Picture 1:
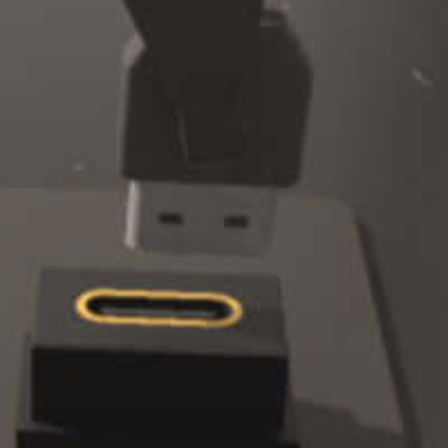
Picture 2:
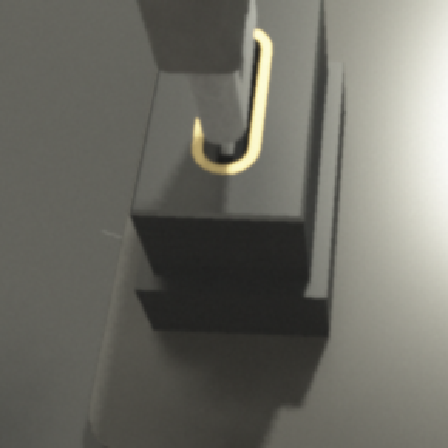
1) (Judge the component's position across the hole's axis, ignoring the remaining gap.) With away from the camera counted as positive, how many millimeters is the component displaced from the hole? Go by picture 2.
-5.0 mm
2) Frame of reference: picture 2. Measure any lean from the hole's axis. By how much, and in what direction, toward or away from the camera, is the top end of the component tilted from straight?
2° toward the camera
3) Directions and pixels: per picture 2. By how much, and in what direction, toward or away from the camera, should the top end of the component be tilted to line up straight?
2° away from the camera
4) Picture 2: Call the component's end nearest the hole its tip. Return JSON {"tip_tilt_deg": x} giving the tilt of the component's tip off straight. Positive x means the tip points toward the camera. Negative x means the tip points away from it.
{"tip_tilt_deg": -2}
